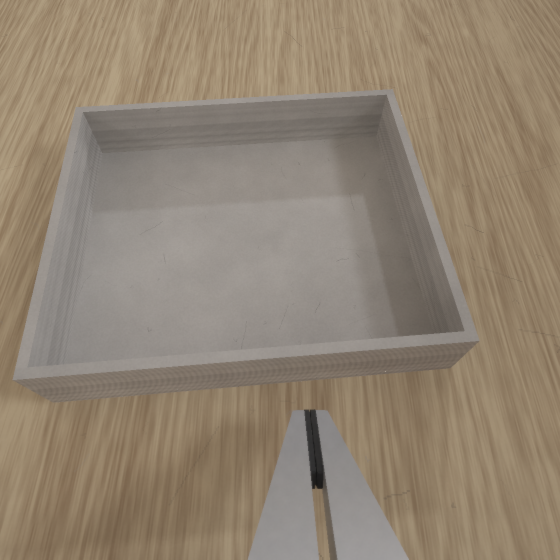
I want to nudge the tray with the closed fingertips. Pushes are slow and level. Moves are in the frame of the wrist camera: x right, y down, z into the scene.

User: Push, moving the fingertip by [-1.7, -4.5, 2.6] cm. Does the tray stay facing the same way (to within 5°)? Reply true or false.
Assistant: true

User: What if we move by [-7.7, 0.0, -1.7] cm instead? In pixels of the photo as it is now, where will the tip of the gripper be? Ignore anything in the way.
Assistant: [52, 434]
